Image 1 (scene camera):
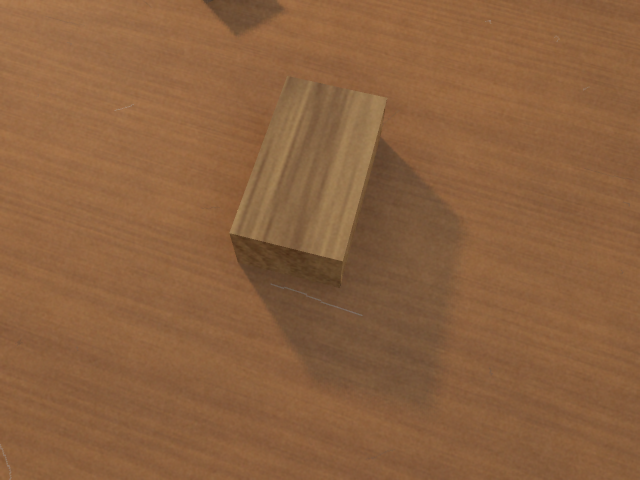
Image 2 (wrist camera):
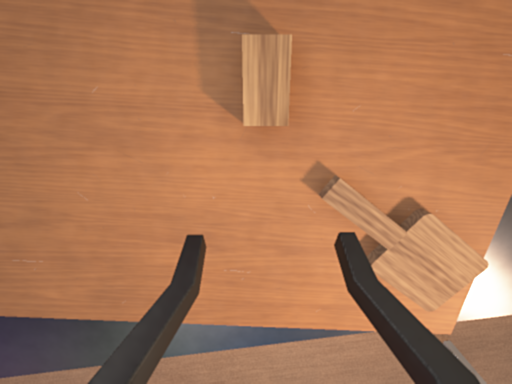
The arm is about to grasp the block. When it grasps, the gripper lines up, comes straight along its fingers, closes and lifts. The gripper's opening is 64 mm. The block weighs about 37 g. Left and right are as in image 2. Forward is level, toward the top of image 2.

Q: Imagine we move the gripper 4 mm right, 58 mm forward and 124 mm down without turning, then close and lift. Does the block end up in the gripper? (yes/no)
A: yes

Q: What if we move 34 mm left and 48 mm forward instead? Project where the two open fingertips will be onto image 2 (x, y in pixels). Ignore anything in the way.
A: (115, 140) and (267, 138)

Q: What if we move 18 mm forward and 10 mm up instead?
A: (197, 217) and (348, 215)

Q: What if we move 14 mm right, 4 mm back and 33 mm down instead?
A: (237, 219) and (340, 218)

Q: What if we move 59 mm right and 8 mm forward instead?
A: (327, 226) and (459, 224)
